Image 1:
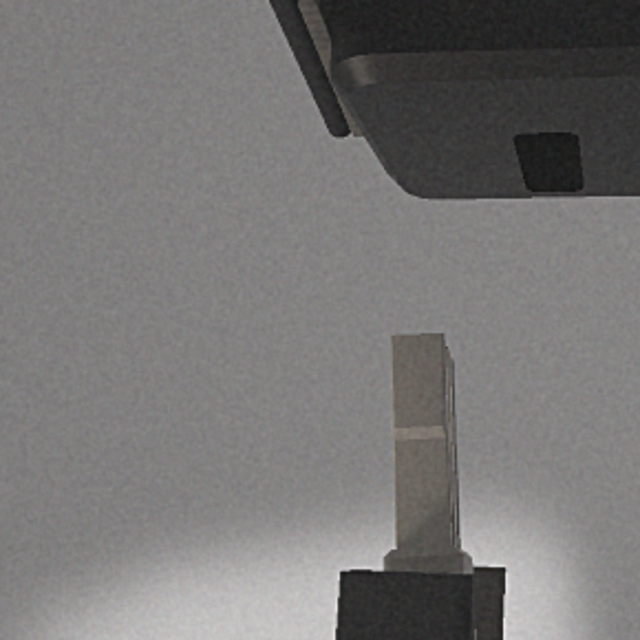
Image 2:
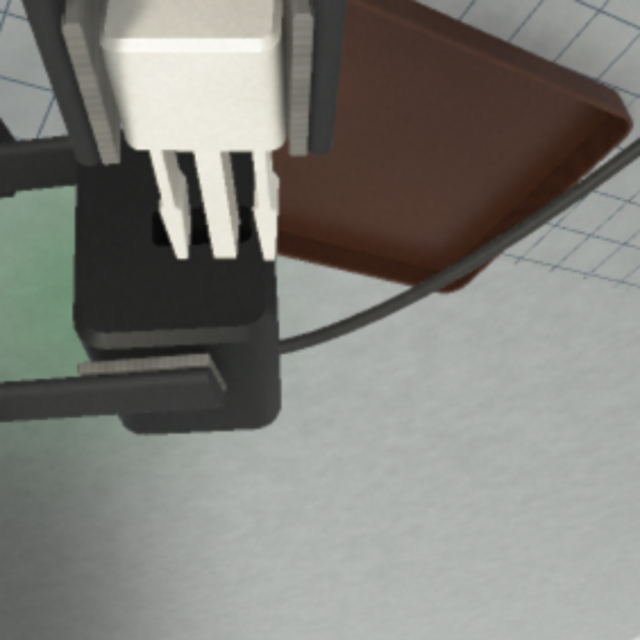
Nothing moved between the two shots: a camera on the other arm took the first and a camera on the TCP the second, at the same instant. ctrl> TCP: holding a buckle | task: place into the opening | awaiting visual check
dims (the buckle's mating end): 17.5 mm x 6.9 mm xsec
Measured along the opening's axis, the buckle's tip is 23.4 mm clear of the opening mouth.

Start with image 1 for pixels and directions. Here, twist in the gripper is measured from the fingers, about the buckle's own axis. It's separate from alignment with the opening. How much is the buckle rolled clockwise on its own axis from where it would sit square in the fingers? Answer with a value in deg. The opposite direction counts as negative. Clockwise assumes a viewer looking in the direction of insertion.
6

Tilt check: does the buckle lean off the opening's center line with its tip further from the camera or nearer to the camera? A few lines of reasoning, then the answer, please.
If it were straight, the buckle would be seen about 78° from end-on
It's seen about 75° from end-on
Its tail end leans 78 - 75 = 3° nearer to the camera, so its tip points further from the camera
=> further

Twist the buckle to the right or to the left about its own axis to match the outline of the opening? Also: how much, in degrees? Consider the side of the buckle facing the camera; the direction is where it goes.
left, 6°

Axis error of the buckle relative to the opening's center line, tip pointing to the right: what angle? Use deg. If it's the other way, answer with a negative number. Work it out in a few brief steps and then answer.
Tip at [424, 349]
20 mm back along its center line: [428, 496]
If it were straight, that would be at [420, 496]
The difference has a component of 8.4 px to the right
At about 7.63 px/mm, that's 8.4 / 7.63 = 1.1 mm
Its tail end leans asin(1.1 / 20) = 3° that way, so its tip points to the left
=> -3

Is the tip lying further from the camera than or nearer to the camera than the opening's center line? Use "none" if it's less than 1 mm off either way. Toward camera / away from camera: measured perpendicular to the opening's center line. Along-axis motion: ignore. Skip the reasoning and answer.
further

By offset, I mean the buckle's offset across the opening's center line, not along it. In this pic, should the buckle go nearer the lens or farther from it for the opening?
Nearer
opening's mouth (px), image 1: [550, 164]
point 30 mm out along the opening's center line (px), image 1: [550, 388]
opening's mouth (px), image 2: [201, 225]
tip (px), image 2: [227, 240]
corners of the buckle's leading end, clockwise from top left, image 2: [180, 222], [277, 223], [274, 259], [176, 258]
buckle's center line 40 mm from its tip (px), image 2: [196, 54]
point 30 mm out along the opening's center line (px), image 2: [184, 125]
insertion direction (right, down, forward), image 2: [0.03, 0.33, 0.95]
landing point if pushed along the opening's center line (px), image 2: [235, 307]
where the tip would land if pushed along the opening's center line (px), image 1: [427, 184]

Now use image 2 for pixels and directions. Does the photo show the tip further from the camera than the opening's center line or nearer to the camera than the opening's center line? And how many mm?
nearer, 18.2 mm
